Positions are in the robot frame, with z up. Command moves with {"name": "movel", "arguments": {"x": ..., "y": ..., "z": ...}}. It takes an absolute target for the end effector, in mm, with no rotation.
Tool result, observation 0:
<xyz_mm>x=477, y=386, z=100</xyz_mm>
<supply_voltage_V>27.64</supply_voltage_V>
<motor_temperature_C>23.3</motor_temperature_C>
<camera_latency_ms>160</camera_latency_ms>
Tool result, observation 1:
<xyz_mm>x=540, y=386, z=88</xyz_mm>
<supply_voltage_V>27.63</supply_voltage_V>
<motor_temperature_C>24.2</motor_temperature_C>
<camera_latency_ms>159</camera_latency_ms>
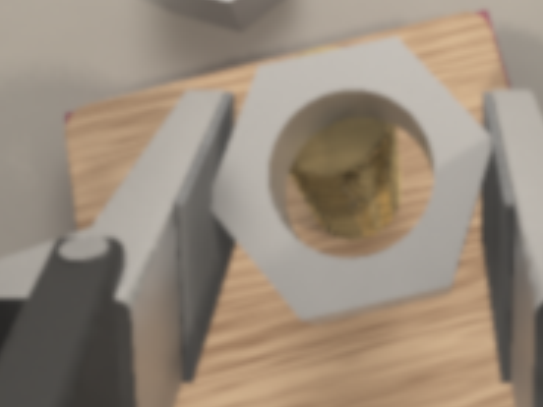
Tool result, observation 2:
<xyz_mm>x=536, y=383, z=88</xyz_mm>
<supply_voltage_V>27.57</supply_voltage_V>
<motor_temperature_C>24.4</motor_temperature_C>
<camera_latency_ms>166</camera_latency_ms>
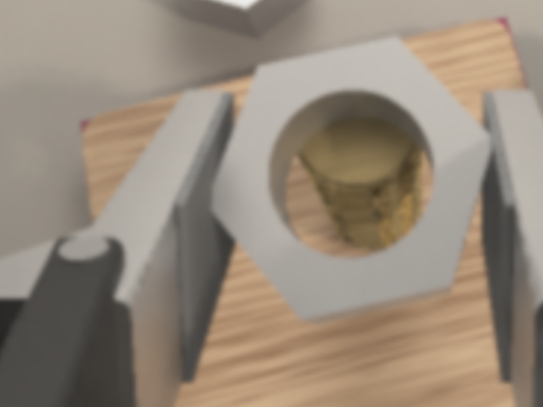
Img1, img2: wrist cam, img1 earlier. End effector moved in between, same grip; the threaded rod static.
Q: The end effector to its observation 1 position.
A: {"name": "movel", "arguments": {"x": 540, "y": 386, "z": 88}}
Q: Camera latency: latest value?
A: 166 ms
